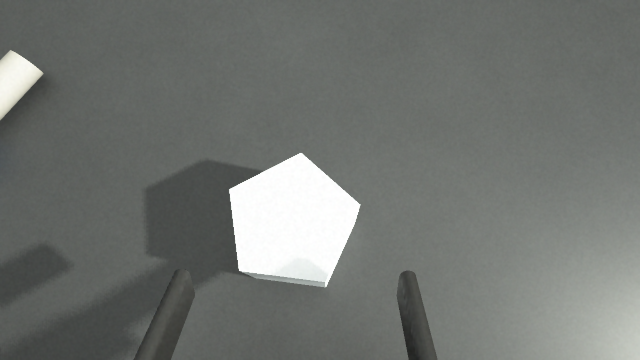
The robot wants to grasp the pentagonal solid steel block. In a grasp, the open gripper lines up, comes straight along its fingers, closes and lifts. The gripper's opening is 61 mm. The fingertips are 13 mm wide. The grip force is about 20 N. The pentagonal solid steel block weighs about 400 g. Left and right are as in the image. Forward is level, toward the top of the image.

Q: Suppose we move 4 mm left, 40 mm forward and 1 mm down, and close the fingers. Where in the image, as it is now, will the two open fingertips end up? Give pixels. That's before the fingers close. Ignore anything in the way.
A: (195, 158) and (377, 159)

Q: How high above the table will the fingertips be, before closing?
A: 49 mm

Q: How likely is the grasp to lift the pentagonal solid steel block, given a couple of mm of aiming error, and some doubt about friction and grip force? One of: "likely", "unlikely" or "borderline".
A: unlikely
